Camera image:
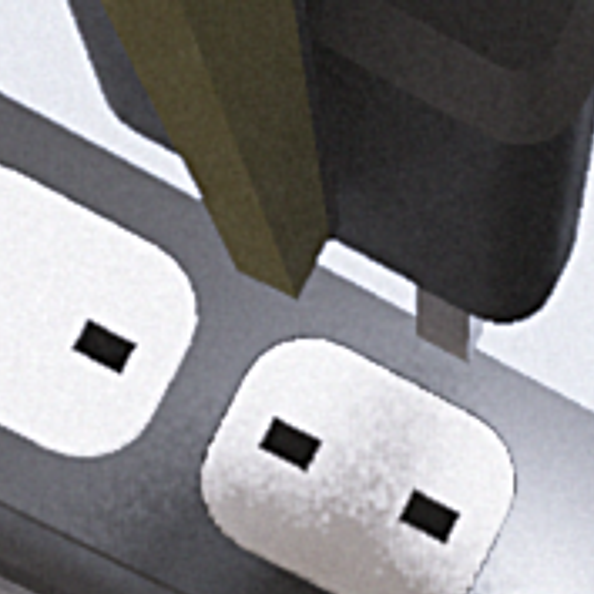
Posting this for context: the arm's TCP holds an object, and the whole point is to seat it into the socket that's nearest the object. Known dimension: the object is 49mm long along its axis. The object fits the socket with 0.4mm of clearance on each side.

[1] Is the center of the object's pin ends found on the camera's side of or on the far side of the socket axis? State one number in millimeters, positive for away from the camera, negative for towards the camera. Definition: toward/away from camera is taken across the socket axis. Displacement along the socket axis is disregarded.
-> 1.7
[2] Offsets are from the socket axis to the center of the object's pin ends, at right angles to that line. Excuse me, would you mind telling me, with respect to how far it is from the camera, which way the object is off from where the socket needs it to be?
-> Too far from the camera
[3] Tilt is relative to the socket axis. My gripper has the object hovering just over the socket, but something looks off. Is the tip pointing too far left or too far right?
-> Too far right.
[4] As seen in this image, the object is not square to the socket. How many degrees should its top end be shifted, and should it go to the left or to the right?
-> 1.9 degrees, to the right
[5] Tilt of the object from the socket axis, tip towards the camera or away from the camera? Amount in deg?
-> away, 3.0 degrees
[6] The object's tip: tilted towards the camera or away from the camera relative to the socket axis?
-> away
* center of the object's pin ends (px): (359, 287)
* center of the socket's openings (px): (360, 480)
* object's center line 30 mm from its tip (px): (334, 86)
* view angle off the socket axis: 25.2 degrees
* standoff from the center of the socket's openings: 42.2 mm
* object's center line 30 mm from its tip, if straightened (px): (345, 67)
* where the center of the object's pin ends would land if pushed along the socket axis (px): (371, 468)
